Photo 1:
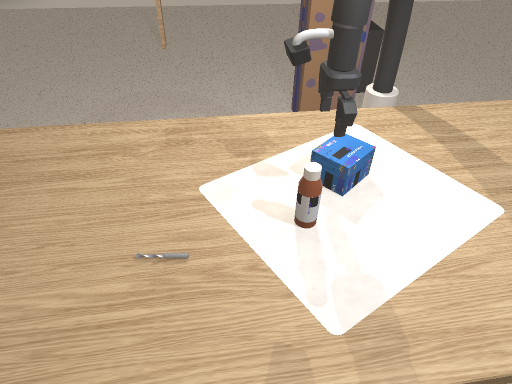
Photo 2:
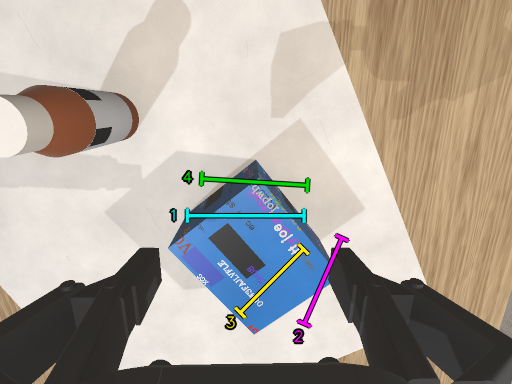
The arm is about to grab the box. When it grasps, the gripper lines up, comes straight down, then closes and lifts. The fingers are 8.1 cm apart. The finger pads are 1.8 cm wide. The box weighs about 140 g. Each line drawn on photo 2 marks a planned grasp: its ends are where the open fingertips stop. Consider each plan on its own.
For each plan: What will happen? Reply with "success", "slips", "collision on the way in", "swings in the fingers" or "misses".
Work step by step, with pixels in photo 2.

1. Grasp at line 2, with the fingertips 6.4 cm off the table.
Open fingertips: [304, 323] and [341, 238]
Way in: clear.
The fingers overlap it by 0.5 cm from their tips.
They meet a corner or a slope.
That's too steep for friction to hold.
Answer: slips

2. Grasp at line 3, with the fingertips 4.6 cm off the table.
Open fingertips: [240, 312] and [303, 249]
Way in: a finger hits the box at [301, 256].
Answer: collision on the way in
